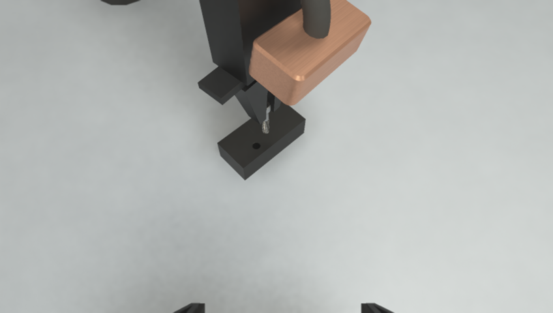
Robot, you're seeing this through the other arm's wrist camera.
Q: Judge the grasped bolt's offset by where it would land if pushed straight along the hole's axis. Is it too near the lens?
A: No
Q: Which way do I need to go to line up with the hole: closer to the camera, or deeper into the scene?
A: Closer to the camera.
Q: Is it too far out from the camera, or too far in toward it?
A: Too far out from the camera, 6.5 mm.
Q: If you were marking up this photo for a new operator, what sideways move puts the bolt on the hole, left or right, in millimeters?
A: Left, 9.2 mm
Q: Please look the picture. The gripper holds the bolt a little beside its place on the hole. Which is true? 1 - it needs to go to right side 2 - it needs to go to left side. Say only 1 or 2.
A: 2
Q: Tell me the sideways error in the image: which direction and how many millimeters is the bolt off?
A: Right, 9.2 mm
